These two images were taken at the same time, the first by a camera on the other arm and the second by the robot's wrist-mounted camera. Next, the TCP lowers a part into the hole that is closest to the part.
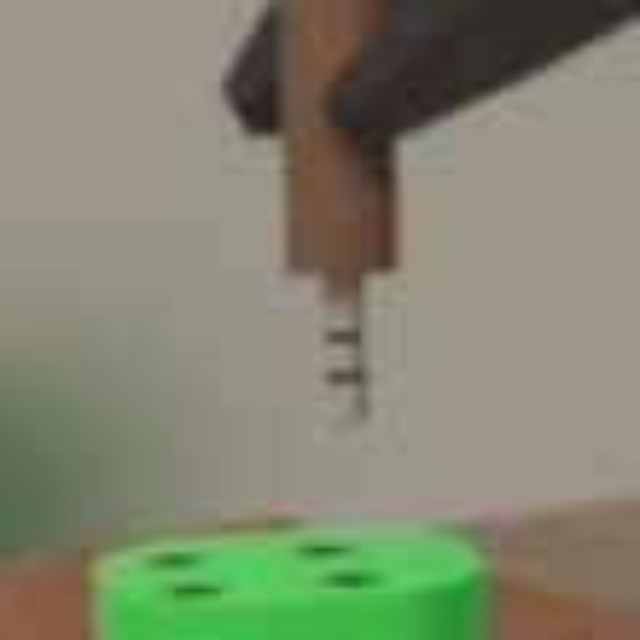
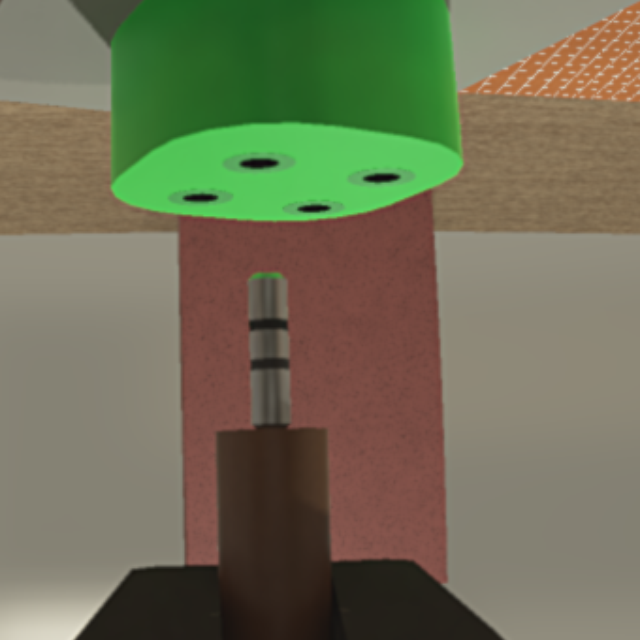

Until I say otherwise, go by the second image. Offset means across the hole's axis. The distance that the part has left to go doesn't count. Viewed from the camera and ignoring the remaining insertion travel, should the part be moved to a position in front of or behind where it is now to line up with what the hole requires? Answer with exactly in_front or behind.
behind
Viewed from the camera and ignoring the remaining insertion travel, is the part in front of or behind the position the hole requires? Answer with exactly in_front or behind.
in_front
